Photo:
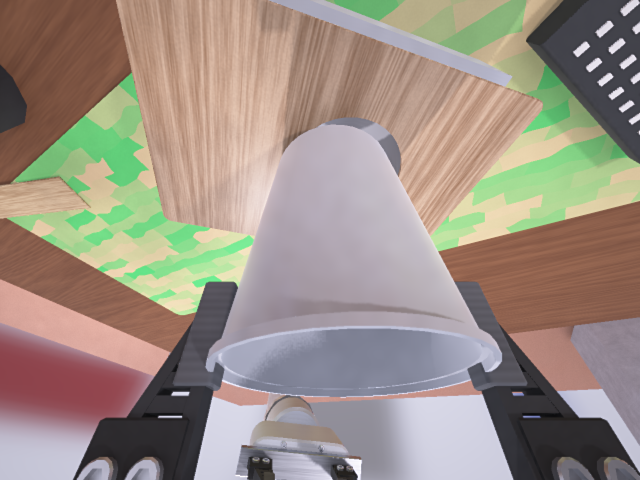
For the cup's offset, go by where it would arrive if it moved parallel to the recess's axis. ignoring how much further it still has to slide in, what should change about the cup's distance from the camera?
make it farther

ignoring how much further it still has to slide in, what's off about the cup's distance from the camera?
it's too close

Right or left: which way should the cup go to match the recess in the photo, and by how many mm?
Right, 5.7 mm

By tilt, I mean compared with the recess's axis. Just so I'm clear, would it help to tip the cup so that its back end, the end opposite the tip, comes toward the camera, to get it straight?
Yes
